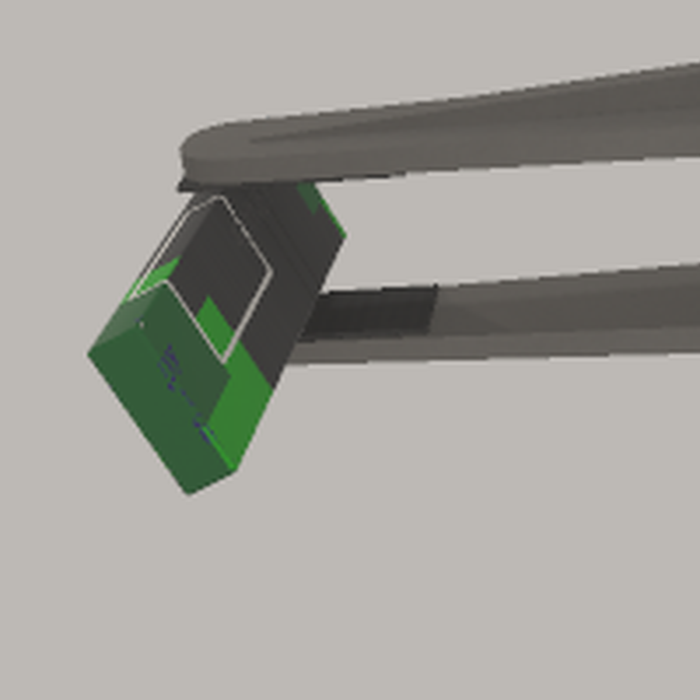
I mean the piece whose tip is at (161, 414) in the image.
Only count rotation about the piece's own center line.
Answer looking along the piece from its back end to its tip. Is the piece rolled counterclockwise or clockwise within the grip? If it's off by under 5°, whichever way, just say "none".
clockwise
